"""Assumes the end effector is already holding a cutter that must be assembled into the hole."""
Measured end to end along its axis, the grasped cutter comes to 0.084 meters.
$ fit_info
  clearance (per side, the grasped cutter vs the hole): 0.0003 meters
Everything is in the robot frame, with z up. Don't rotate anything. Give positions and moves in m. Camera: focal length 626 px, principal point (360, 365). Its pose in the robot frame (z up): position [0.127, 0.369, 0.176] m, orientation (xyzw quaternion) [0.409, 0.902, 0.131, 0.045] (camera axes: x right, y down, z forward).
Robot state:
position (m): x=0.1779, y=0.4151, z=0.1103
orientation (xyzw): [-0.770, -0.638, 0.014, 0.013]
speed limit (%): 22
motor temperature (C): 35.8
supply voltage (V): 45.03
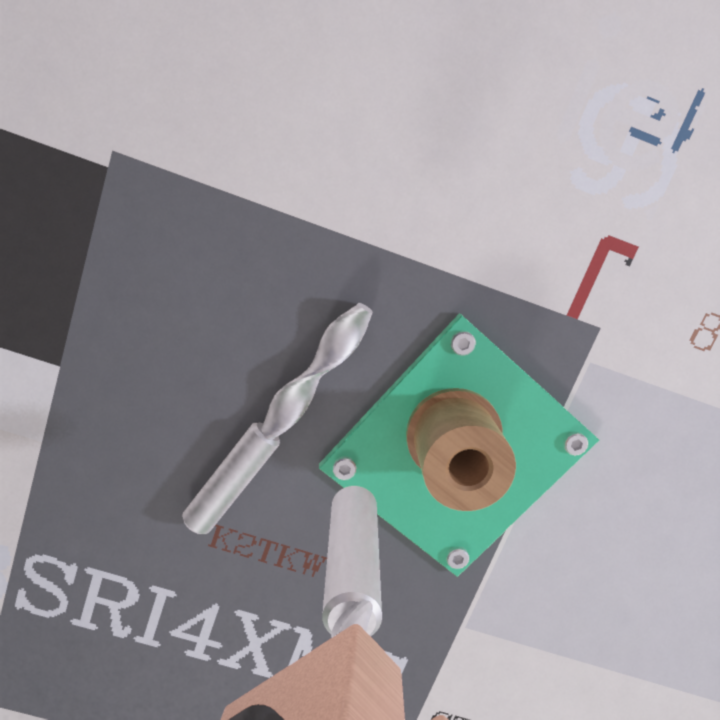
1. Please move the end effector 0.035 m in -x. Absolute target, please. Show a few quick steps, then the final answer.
Now at x=0.1779, y=0.4151, z=0.1103
Move by x=-0.0350, y=0.0000, z=0.0000
x: 0.1779 - 0.0350 = 0.1429
y: 0.4151 + 0.0000 = 0.4151
z: 0.1103 + 0.0000 = 0.1103
Answer: x=0.1429, y=0.4151, z=0.1103
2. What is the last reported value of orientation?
[-0.770, -0.638, 0.014, 0.013]
